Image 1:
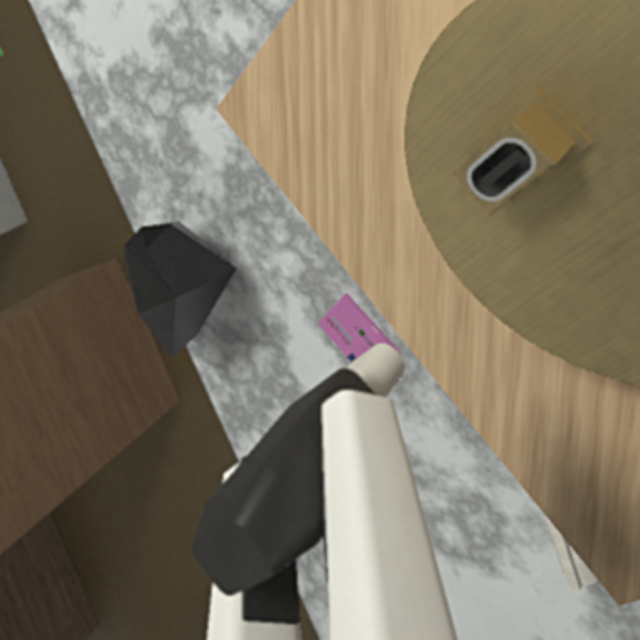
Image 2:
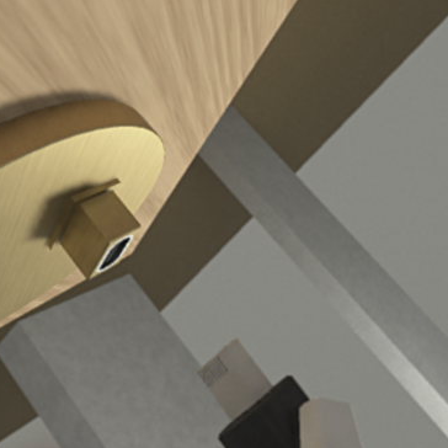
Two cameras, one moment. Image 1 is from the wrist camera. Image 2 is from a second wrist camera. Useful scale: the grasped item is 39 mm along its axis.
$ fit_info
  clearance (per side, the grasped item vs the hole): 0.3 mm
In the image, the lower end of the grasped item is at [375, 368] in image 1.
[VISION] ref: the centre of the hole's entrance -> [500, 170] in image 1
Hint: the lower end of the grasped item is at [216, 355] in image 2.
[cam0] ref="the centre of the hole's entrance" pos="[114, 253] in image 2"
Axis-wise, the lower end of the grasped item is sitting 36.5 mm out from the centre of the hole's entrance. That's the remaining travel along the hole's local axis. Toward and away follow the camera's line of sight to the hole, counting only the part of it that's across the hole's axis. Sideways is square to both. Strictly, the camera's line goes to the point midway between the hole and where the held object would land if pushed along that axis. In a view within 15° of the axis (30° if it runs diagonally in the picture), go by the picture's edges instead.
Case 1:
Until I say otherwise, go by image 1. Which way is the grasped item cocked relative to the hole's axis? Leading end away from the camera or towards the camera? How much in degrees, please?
0°
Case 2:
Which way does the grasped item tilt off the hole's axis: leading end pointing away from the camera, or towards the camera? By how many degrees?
0°
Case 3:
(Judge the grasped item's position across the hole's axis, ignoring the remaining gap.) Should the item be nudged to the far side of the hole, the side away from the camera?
No
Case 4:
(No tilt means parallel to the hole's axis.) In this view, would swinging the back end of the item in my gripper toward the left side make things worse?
No
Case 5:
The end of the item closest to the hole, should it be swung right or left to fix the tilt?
It should be swung right.
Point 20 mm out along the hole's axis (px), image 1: [456, 212]
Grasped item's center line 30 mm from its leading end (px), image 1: [271, 506]
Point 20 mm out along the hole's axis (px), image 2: [162, 314]
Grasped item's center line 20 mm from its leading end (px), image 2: [279, 441]
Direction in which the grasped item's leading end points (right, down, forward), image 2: [-0.63, -0.72, 0.29]
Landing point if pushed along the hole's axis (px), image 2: [111, 221]
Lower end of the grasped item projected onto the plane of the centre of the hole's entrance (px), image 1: [466, 266]
